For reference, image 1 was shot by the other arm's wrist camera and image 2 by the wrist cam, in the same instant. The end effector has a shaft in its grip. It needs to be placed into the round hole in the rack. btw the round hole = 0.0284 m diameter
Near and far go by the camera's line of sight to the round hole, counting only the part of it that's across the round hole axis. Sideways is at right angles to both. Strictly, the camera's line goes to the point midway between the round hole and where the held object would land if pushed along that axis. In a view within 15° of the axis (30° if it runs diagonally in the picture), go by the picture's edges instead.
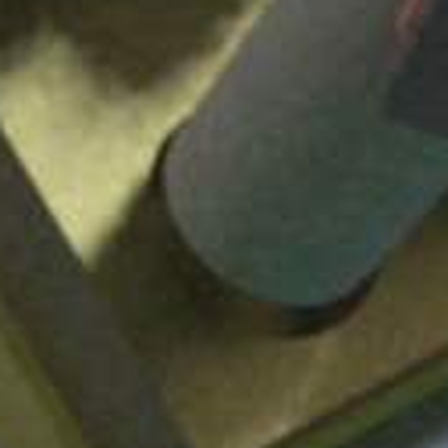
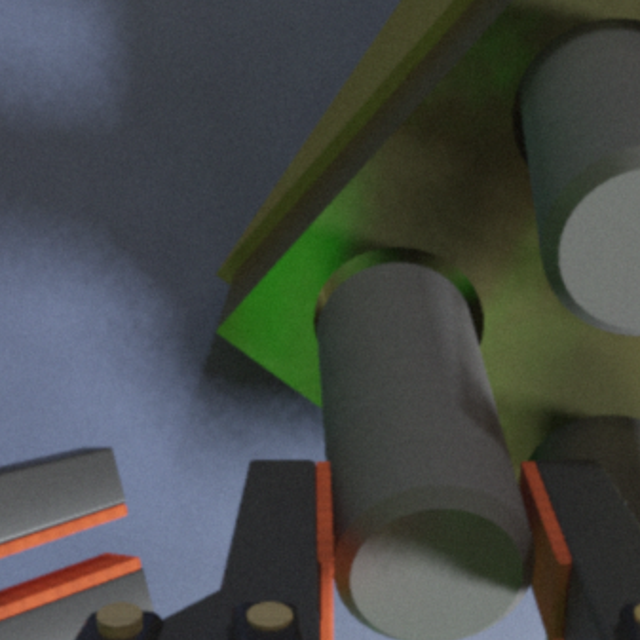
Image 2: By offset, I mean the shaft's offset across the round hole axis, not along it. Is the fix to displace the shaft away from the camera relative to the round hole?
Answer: Yes
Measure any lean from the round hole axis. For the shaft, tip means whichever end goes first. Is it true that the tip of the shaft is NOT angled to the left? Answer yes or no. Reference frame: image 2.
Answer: no
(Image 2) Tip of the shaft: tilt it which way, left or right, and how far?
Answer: 6.8° to the right
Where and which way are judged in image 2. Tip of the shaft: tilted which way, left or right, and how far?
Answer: 6.8° to the left
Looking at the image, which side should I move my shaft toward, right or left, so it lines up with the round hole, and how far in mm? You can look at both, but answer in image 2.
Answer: Right, 1 mm
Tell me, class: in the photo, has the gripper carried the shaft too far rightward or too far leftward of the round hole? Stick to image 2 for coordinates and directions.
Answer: It has carried it too far leftward.
